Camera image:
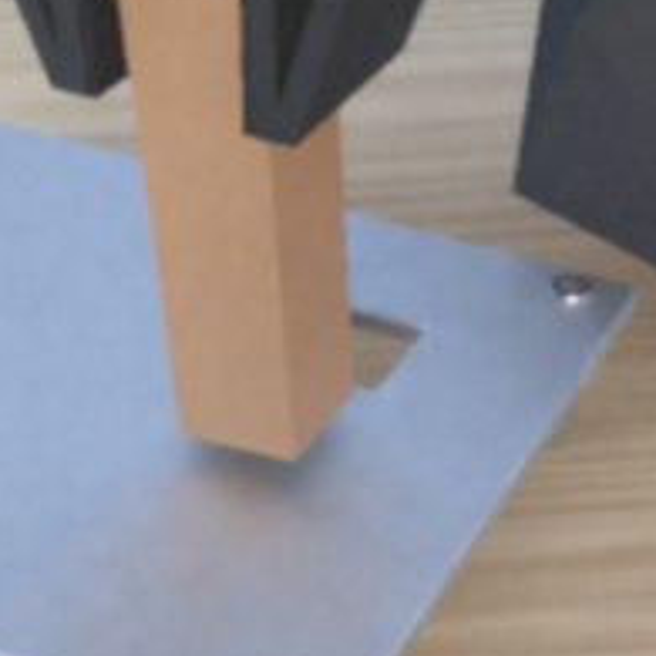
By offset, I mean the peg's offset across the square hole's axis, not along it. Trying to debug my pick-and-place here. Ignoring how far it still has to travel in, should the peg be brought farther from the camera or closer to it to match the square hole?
Farther

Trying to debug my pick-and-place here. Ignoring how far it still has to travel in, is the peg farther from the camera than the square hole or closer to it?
Closer

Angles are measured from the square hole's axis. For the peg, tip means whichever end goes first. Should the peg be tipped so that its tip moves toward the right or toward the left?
Its tip should move toward the left.

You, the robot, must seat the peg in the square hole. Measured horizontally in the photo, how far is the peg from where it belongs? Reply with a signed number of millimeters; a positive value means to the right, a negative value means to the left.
-6.9 mm

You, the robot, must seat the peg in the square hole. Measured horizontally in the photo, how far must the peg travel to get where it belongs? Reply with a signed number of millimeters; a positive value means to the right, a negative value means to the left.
+6.9 mm

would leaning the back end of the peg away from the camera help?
no

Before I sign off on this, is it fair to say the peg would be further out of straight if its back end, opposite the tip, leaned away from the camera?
Yes
